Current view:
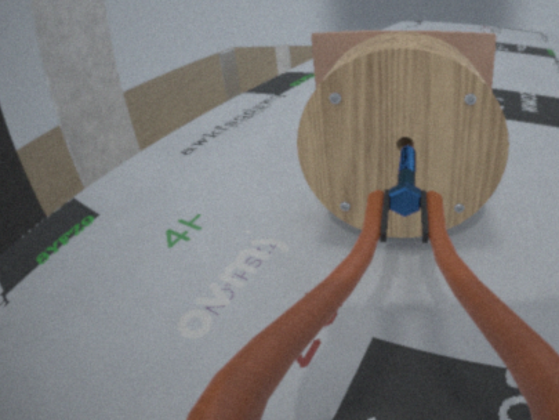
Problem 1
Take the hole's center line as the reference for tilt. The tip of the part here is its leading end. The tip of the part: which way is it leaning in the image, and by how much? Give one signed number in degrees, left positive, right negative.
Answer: -2°

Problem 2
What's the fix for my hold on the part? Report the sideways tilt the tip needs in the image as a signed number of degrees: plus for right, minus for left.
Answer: -2°

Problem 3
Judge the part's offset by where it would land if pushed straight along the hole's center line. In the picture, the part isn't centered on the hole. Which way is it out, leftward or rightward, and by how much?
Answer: Rightward, 1.2 mm

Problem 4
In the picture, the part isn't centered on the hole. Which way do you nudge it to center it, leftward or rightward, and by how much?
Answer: Leftward, 1.2 mm

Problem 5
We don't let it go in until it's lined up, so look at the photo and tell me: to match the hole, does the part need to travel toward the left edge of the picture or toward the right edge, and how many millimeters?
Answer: Toward the left edge, 1.2 mm
